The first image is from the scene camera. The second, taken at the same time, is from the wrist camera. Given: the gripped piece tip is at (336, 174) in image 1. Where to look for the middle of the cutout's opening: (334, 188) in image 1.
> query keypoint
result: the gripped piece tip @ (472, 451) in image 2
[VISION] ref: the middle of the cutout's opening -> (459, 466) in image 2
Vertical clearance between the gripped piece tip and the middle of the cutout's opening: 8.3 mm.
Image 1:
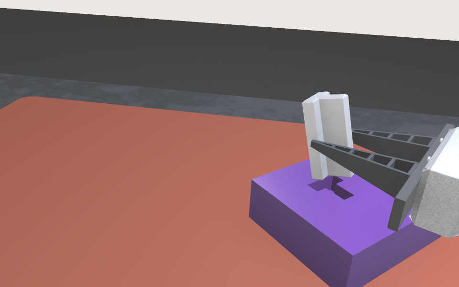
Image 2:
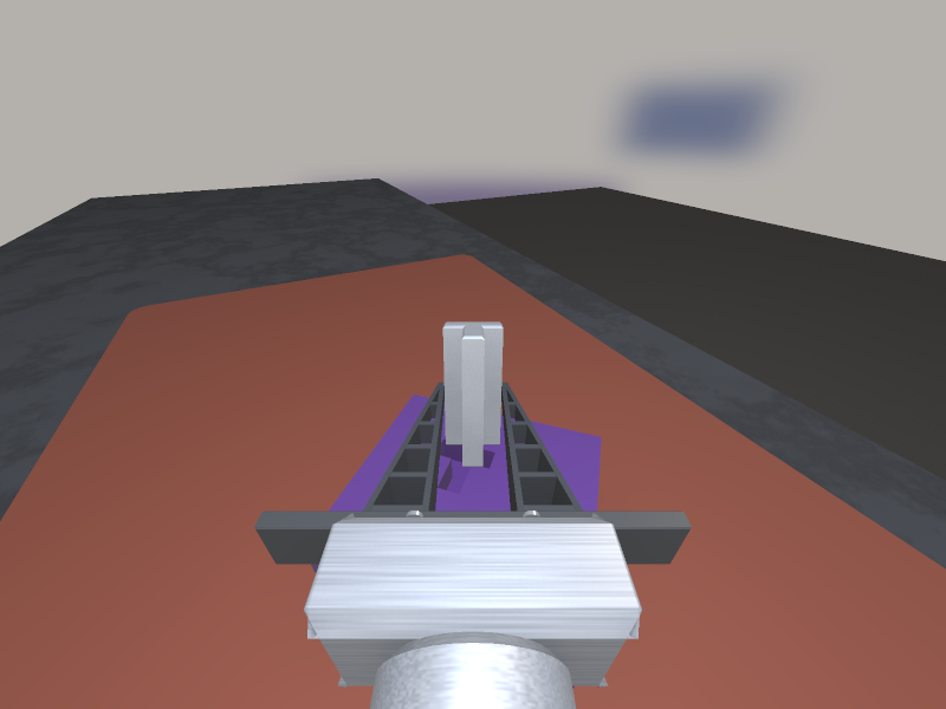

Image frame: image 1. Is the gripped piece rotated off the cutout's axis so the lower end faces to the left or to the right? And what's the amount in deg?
right, 15 deg
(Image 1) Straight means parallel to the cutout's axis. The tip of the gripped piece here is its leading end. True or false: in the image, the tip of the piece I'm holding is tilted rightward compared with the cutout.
True
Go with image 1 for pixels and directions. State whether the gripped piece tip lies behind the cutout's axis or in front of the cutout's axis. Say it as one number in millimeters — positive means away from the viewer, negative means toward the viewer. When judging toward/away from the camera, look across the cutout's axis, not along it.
7.5
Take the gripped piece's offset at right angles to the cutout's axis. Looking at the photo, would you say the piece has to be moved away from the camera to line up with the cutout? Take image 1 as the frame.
No
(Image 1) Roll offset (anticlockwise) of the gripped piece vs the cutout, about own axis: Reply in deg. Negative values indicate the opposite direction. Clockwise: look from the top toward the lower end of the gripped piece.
19
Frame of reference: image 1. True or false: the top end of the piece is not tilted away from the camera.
False
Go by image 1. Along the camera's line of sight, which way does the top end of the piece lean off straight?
Away from the camera
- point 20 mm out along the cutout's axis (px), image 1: (338, 166)
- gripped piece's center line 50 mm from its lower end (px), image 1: (329, 113)
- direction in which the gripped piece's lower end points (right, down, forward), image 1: [0.18, 0.94, 0.30]
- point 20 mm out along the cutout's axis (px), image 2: (458, 439)
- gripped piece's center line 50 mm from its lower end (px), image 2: (473, 356)
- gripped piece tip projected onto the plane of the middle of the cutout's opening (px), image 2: (472, 462)
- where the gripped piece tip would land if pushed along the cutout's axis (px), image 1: (334, 183)
